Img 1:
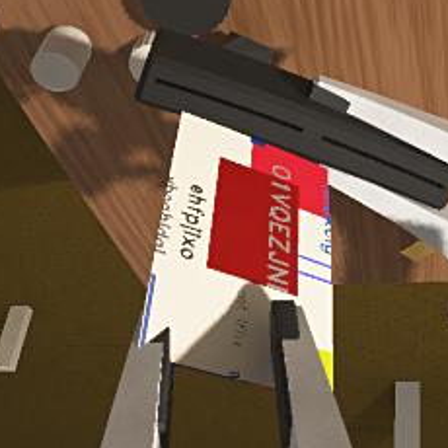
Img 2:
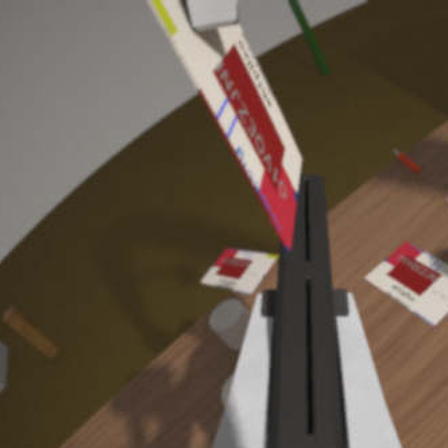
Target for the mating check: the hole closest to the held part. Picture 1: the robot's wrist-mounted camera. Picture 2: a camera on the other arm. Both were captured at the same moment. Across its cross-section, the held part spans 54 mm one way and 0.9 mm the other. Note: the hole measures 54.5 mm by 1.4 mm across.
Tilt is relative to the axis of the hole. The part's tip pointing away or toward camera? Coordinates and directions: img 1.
toward
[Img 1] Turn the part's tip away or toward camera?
away
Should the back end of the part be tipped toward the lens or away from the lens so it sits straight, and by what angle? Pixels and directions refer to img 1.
Toward the lens, 18.5°
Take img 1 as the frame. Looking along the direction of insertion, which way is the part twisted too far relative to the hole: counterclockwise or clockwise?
clockwise
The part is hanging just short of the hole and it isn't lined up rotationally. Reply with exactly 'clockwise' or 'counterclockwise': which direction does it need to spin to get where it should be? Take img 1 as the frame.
counterclockwise
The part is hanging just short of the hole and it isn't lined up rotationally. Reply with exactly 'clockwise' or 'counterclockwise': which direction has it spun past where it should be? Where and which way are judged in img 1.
clockwise
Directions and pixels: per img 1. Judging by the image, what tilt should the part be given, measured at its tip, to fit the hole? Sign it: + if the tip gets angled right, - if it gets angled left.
-8.4°
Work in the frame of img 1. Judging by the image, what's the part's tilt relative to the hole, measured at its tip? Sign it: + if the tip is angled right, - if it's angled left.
8.4°
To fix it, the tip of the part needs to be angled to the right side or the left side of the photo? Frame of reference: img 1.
It needs to be angled to the left side.
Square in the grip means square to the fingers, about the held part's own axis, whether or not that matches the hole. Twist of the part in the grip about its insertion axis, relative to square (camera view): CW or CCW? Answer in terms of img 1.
CW
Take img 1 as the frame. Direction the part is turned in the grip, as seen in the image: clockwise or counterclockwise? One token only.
clockwise
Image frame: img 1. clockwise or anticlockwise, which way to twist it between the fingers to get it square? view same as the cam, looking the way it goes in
anticlockwise
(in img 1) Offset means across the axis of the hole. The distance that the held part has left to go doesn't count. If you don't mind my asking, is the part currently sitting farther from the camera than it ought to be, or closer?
farther
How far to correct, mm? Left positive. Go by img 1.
7.5 mm
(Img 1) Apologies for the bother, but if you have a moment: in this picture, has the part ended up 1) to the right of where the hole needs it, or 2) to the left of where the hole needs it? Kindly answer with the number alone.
1
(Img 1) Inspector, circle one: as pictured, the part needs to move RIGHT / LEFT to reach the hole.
Left
